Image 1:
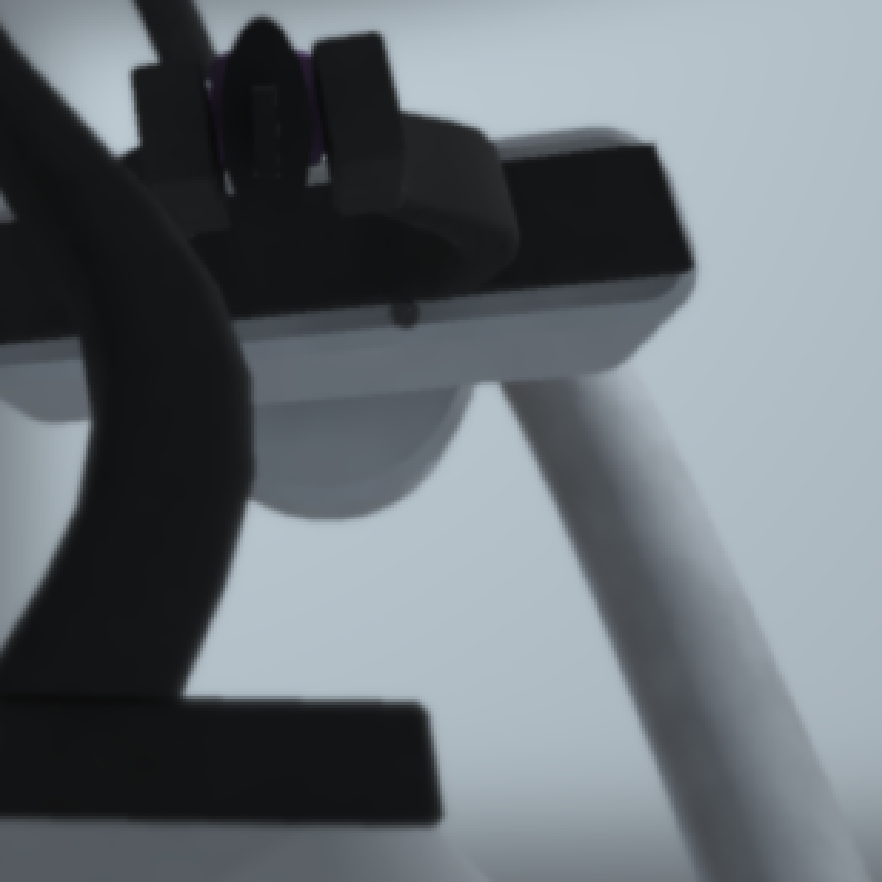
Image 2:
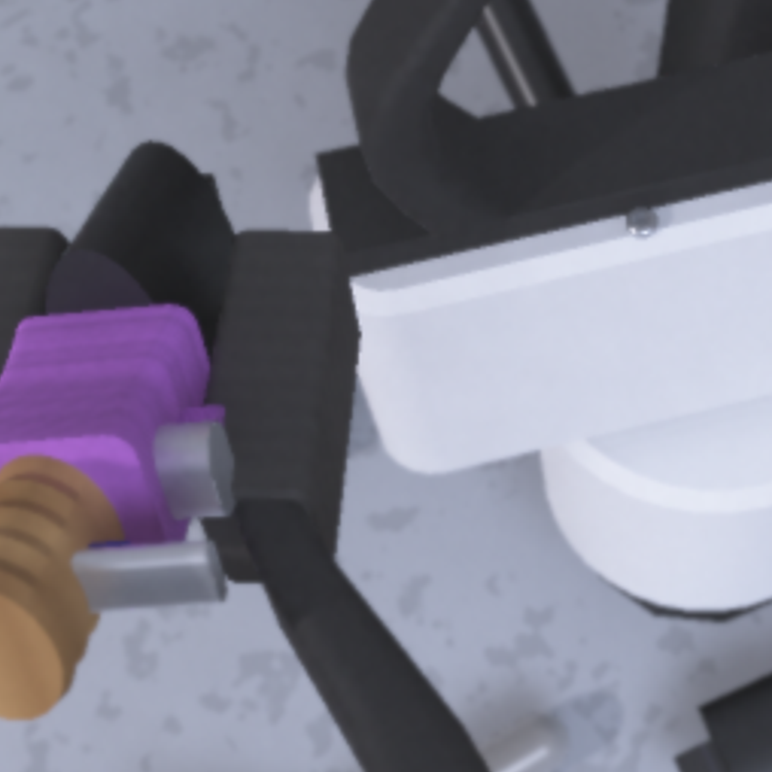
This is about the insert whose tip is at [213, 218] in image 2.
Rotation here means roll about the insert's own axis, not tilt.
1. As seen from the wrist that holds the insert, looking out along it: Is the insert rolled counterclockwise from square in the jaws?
Yes
